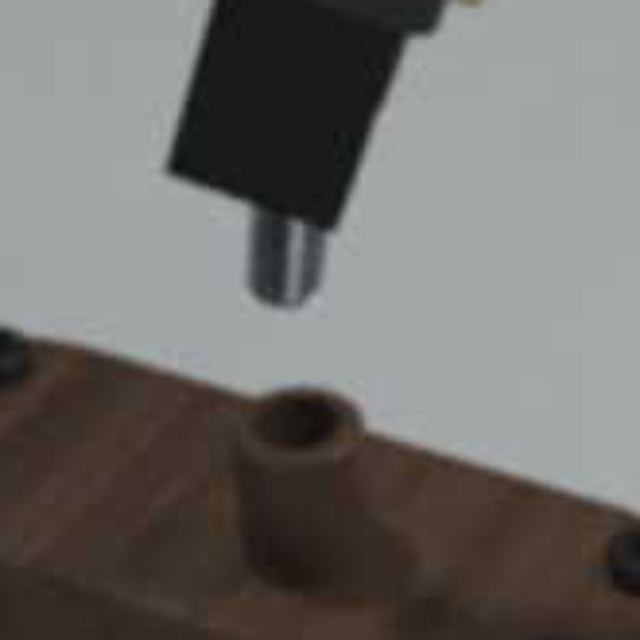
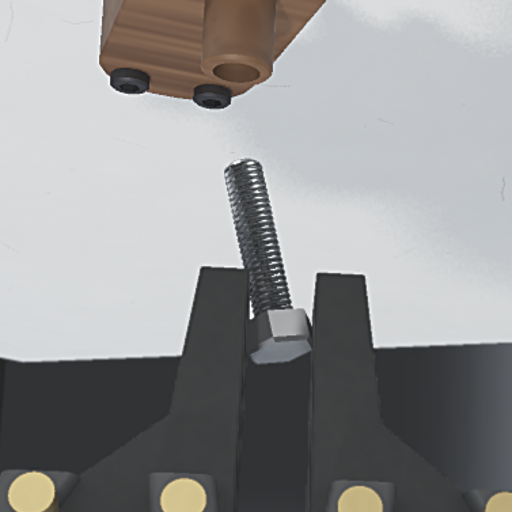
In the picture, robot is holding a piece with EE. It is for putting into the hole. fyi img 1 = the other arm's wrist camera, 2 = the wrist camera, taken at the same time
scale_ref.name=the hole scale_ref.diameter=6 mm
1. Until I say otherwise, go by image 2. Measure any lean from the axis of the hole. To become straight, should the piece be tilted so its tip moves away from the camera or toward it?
It should be tilted so its tip moves toward the camera.
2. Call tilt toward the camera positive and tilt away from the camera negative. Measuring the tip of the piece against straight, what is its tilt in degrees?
-12°
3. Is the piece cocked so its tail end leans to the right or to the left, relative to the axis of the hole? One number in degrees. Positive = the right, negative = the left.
13
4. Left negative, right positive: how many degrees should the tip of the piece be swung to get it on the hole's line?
13°
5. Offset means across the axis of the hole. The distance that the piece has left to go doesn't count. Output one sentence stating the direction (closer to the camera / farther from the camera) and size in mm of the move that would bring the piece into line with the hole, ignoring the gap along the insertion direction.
Move it 0.6 mm farther from the camera.
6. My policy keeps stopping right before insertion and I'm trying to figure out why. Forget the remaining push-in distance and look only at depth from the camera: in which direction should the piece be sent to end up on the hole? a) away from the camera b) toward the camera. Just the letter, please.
a
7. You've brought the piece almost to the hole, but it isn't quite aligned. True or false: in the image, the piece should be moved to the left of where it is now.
True
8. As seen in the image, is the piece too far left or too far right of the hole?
Too far right
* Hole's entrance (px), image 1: (295, 423)
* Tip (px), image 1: (283, 281)
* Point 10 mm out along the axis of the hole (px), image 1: (283, 301)
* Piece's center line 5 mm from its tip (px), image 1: (287, 232)
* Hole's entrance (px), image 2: (236, 72)
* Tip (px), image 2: (242, 168)
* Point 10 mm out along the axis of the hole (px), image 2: (232, 148)
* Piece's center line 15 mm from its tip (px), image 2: (265, 276)
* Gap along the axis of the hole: 12.6 mm
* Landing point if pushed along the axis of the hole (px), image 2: (247, 71)
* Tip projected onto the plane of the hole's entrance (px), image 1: (299, 436)
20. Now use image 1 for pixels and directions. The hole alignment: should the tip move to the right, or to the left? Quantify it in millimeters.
Left, 0.2 mm
